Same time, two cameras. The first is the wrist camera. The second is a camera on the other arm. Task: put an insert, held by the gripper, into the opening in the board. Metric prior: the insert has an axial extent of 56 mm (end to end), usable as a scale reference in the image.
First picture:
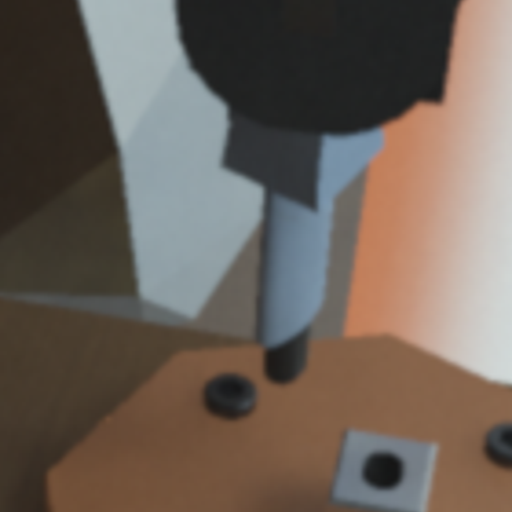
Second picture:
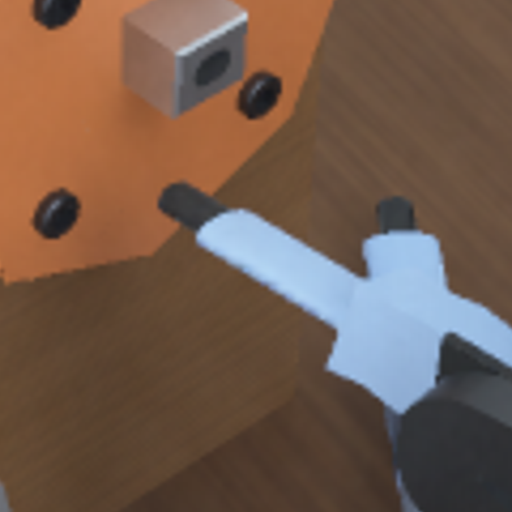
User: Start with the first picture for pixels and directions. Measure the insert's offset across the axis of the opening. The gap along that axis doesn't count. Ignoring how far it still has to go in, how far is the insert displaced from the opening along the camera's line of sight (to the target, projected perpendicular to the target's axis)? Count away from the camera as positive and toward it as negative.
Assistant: +7.5 mm
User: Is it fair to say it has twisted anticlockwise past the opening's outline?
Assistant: No
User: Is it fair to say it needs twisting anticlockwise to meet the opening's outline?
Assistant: Yes
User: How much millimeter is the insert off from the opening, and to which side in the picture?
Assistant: 8.6 mm to the left
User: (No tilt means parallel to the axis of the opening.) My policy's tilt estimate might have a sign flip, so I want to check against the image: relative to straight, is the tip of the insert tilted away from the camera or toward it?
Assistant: The tip is tilted away from the camera.
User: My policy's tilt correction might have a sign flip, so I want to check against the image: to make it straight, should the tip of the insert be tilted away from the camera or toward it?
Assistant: The tip should be tilted toward the camera.
